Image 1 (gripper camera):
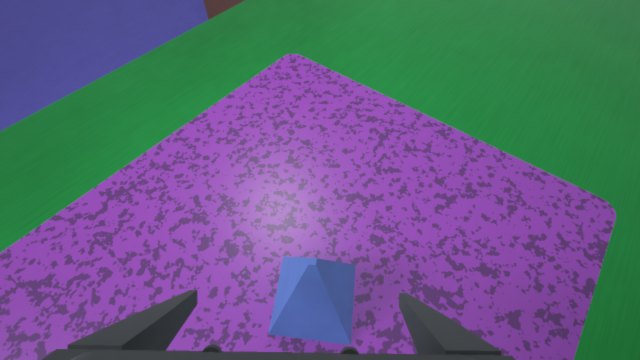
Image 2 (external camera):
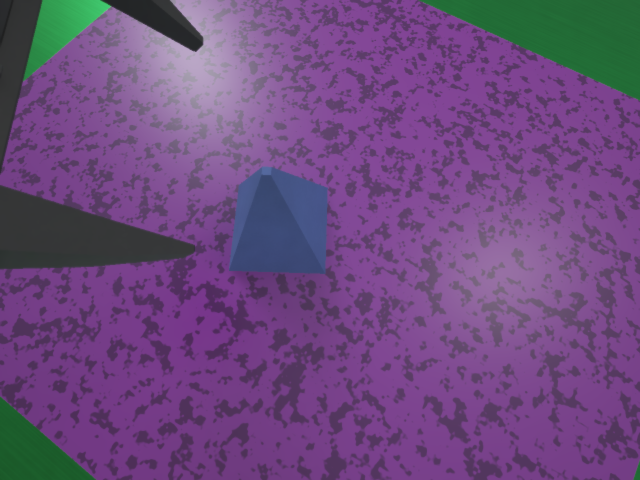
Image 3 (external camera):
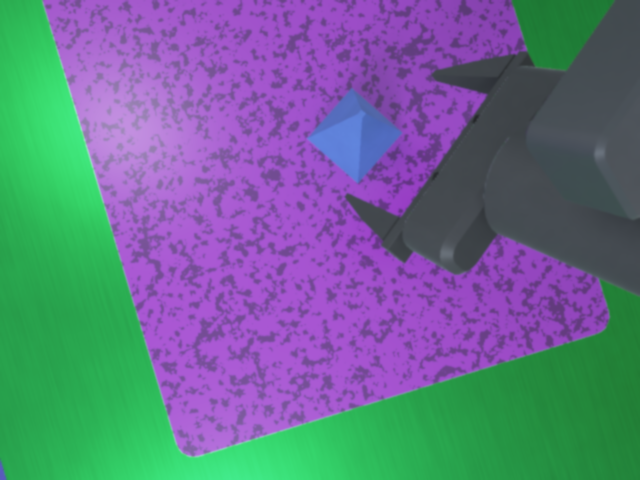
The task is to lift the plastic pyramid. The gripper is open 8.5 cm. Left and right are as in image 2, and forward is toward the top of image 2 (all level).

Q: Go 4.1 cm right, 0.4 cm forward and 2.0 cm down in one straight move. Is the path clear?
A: Yes
